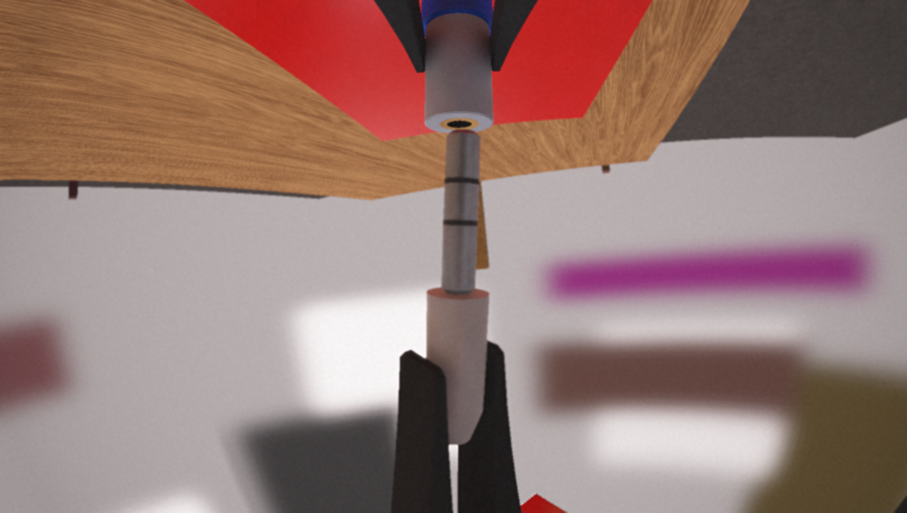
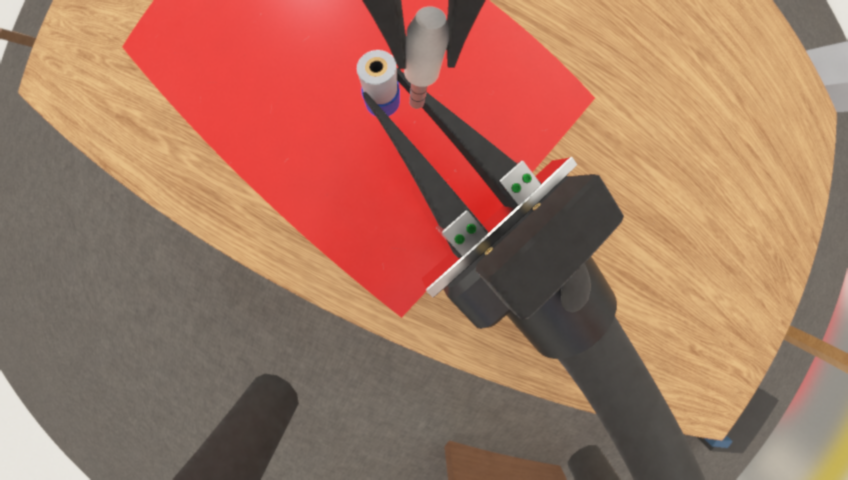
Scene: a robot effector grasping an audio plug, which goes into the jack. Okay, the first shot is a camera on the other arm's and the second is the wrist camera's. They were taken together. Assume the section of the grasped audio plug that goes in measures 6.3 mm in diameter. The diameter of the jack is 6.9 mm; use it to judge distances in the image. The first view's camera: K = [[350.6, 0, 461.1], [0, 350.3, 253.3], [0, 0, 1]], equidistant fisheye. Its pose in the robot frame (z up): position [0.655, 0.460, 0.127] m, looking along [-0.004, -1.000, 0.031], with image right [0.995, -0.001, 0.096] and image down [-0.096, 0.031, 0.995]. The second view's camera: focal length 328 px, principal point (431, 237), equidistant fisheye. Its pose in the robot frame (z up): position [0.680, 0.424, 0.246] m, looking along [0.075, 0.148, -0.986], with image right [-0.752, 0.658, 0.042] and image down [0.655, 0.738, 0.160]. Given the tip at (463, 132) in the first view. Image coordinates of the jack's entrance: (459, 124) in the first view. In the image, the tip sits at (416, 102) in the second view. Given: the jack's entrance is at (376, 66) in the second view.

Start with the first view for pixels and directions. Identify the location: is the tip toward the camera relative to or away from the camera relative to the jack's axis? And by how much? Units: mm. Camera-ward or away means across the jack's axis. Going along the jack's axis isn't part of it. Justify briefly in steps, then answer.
The first view: tip at (463, 132), jack at (459, 124)
The second view: tip at (416, 102), jack at (376, 66)
Let g be the gap along the axis, d the offset away from the first view's camera, and s the offset to the right in the first view
s ≈ 0.9 mm
In the first view it looks 1.5 mm out along the axis: 0.95 g + 0.31 d = 1.5
In the second view it looks -18.6 mm out along the axis: 0.42 g + 0.78 d - 0.46 s = -18.6
Solving: g = 11.1 mm, d = -29.3 mm
Answer: 29.3 mm toward
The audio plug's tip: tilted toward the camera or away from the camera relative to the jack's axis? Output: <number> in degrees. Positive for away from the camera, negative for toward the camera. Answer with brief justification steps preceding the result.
Tip at (463, 132)
50 mm back along its center line: (454, 388)
If it were straight, that would be at (468, 393)
The difference has a component of 4.3 px away from the camera
At about 2.1 px/mm, that's 4.3 / 2.1 = 2.0 mm
Its back end leans asin(2.0 / 50) = 2° that way, so its tip points toward the camera
Answer: -2
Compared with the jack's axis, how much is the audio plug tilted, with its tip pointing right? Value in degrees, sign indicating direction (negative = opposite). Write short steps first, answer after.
Tip at (463, 132)
50 mm back along its center line: (454, 388)
If it were straight, that would be at (468, 393)
The difference has a component of 13.7 px left
At about 5.03 px/mm, that's 13.7 / 5.03 = 2.7 mm
Its back end leans asin(2.7 / 50) = 3° that way, so its tip points right
Answer: 3
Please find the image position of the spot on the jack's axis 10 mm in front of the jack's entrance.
(459, 159)
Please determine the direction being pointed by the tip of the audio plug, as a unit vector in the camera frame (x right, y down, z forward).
[0.04, -1.00, -0.09]
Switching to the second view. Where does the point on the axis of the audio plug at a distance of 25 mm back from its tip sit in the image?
(420, 77)
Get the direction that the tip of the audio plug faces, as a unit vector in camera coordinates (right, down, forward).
[-0.10, -0.03, 0.99]
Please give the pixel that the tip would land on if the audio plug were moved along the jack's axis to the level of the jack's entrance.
(415, 110)
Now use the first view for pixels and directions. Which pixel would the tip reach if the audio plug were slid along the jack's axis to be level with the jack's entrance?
(462, 78)
